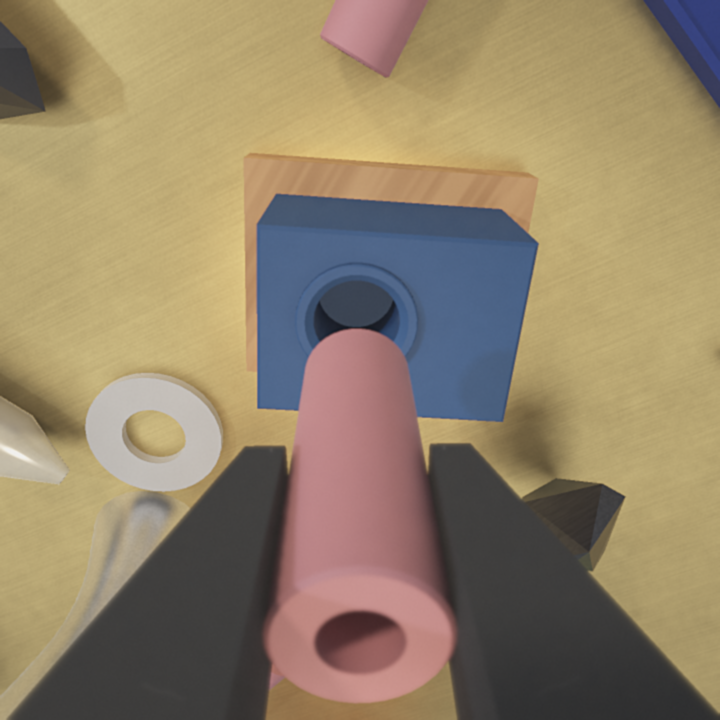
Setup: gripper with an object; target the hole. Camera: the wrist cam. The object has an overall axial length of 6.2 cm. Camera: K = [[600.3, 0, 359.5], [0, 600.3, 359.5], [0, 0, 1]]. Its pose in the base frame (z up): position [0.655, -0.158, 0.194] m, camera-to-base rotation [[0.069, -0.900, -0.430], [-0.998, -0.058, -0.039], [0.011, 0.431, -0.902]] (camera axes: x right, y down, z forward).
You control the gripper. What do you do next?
It's lined up and straight, so guide it straight in.
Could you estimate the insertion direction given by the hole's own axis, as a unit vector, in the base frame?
[0.00, 0.00, -1.00]
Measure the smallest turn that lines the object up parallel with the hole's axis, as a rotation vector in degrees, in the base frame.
[0, 0, 0]
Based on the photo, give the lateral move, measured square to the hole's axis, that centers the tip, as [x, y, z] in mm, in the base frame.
[0.0, -0.1, 0.0]
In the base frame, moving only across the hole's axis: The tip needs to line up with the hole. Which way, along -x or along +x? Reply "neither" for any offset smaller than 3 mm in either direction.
neither
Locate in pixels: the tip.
x=356, y=376
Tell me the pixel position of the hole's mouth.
x=356, y=324
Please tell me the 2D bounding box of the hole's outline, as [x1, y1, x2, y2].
[313, 283, 400, 364]
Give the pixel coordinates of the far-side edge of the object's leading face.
x=357, y=421
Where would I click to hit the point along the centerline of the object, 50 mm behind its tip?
x=359, y=559
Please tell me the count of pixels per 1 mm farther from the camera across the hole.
3.8
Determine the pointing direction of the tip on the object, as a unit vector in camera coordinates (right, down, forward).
[-0.01, -0.43, 0.90]
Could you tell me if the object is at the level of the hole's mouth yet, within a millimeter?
No
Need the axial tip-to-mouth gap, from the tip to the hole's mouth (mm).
27.5 mm
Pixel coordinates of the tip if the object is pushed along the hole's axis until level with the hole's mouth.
x=356, y=325
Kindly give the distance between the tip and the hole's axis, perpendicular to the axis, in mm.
0.1 mm
